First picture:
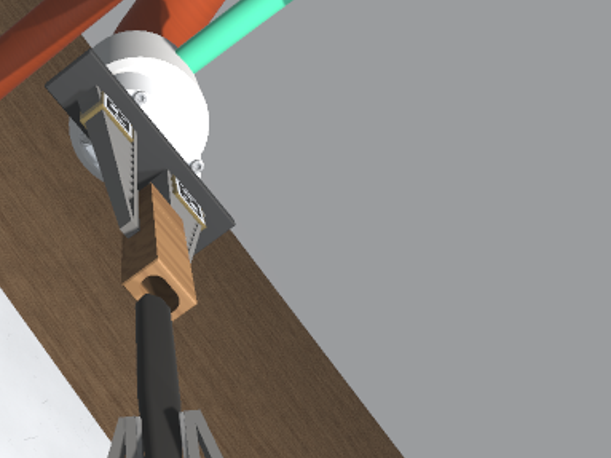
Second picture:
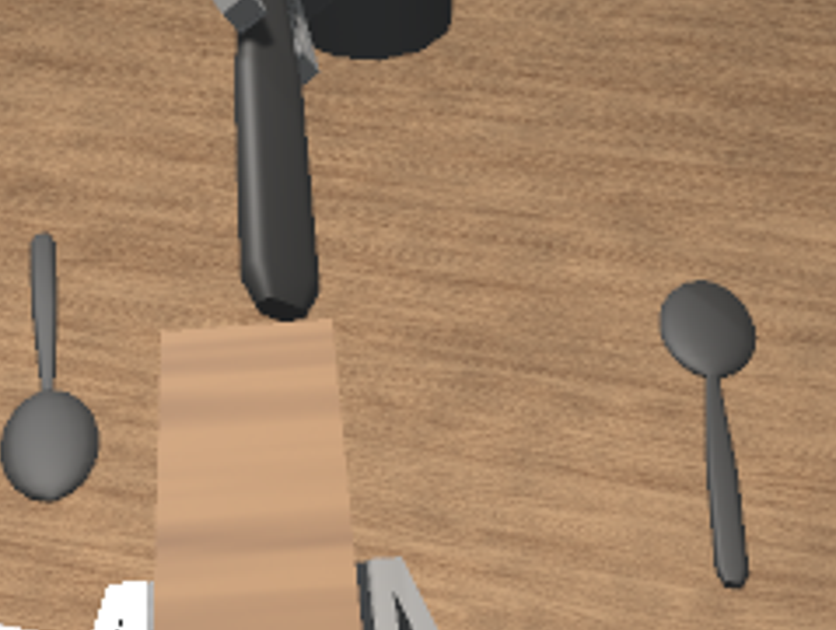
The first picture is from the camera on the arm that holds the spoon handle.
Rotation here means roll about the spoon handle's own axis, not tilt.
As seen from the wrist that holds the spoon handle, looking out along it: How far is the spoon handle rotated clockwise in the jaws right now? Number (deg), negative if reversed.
26
